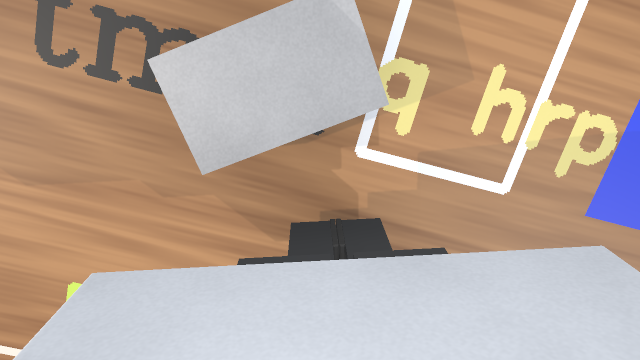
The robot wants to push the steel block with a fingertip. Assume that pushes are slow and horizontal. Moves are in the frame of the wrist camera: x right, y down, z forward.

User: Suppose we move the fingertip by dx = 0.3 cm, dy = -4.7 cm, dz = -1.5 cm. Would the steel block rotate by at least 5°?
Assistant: Yes.

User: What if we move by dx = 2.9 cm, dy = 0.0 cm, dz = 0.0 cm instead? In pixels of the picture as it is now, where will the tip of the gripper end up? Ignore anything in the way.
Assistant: (428, 241)

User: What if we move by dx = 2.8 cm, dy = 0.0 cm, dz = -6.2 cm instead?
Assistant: (502, 286)
